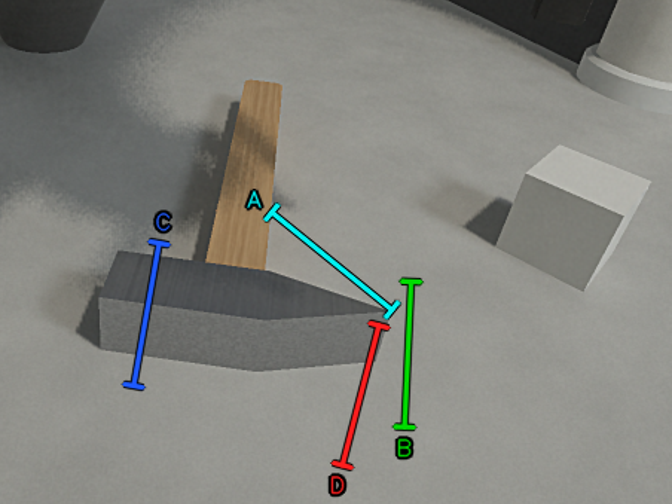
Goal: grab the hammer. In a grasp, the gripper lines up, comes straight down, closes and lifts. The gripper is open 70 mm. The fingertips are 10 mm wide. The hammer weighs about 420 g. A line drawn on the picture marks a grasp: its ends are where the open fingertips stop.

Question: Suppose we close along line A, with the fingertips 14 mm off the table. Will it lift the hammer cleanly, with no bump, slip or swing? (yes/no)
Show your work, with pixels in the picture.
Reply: Open fingertips: [271, 212] and [391, 309]
Way in: a finger hits the hammer at [263, 206].
Answer: no
